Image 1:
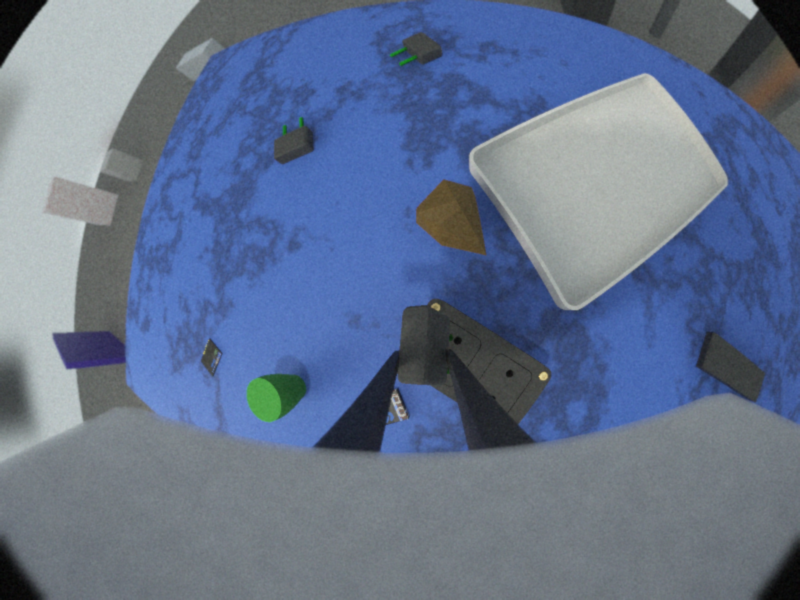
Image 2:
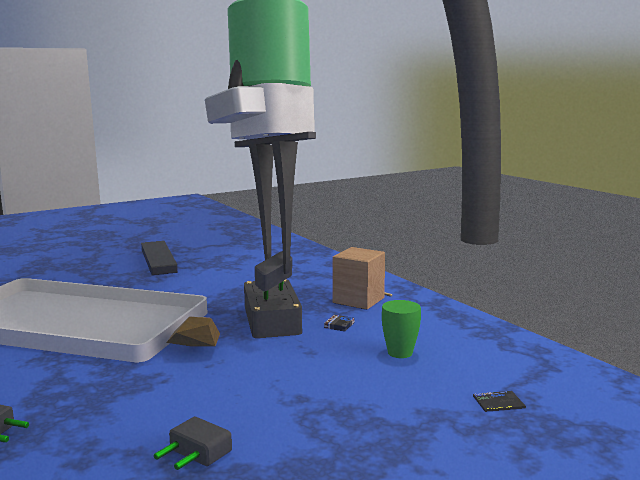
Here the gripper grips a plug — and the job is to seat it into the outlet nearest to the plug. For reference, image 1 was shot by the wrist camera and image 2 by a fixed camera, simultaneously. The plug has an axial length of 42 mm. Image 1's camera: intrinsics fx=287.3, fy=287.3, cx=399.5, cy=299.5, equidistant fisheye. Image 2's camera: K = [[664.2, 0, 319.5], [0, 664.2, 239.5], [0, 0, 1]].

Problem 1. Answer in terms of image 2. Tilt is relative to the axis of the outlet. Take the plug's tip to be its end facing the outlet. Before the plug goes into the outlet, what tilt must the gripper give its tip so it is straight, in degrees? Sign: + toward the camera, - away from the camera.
+25°

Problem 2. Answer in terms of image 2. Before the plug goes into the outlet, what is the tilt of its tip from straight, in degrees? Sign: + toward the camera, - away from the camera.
-25°

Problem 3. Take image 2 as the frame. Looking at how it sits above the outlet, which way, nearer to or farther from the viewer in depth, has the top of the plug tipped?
Toward the viewer

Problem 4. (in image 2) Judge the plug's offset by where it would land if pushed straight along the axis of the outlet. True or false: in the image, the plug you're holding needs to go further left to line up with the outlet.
False

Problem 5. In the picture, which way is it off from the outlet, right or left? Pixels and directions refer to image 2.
left

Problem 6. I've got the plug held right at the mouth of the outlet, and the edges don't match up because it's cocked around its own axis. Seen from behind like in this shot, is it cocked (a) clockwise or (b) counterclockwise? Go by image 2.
b

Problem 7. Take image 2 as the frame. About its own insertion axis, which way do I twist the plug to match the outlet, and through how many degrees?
Clockwise, through 33 degrees.

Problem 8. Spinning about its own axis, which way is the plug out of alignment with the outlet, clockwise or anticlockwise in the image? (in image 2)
It's out anticlockwise.
